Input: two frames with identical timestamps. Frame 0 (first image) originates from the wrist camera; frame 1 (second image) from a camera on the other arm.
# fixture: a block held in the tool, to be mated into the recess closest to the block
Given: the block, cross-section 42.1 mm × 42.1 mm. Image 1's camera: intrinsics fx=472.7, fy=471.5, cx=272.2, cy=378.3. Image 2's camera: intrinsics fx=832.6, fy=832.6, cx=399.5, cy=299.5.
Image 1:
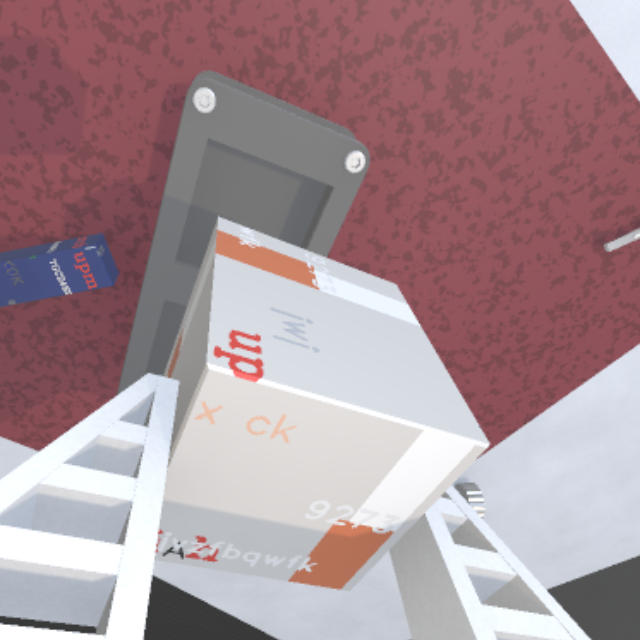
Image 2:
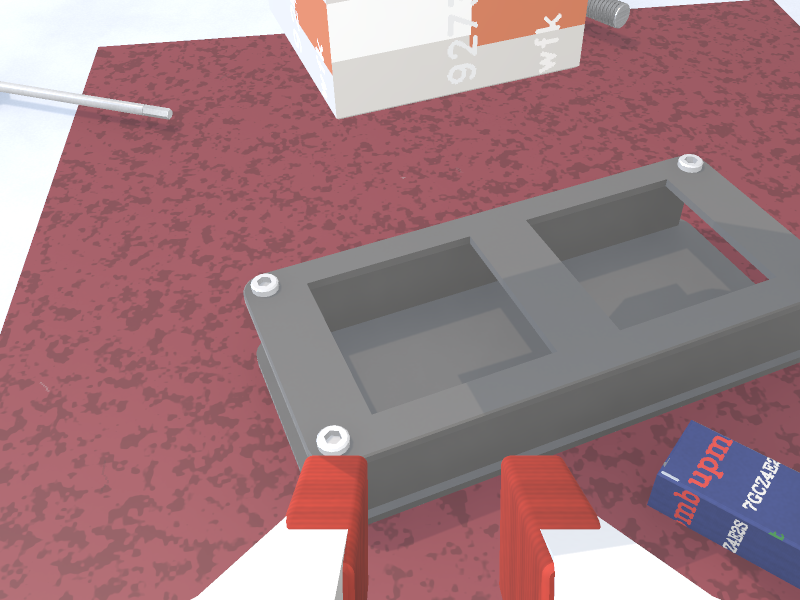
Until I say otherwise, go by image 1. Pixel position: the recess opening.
(251, 226)
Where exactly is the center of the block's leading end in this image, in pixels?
(274, 329)
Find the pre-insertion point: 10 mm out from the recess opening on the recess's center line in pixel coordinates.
(252, 237)
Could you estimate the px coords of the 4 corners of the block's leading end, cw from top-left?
(219, 218), (392, 284), (314, 411), (166, 371)
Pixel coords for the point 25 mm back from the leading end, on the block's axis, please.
(282, 397)
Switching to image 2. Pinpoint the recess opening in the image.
(426, 315)
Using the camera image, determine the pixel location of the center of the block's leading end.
(414, 37)
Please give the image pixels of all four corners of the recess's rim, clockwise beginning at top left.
(306, 283), (470, 236), (557, 351), (371, 414)
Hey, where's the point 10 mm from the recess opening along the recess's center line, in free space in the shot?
(426, 283)
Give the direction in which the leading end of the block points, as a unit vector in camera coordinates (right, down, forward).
[0.03, 0.72, 0.69]
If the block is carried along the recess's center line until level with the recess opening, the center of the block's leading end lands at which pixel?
(418, 305)
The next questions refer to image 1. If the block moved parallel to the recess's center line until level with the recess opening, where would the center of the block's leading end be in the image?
(261, 229)
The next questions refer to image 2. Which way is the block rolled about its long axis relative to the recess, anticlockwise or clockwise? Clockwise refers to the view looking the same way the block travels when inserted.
clockwise
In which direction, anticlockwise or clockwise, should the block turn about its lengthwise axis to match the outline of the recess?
anticlockwise
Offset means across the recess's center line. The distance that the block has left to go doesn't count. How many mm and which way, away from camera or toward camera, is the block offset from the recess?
3.4 mm away from the camera.
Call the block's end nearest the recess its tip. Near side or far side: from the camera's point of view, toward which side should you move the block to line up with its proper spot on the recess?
Near side
